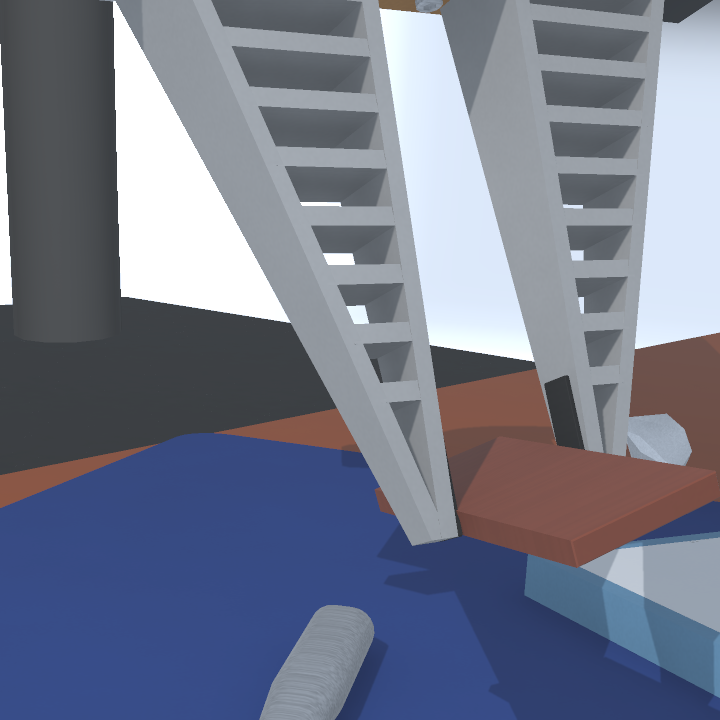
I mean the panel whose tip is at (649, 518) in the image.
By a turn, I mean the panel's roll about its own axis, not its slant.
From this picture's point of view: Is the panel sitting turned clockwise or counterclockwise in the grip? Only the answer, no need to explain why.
Counterclockwise
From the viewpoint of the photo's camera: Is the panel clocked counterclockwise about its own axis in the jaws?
Yes
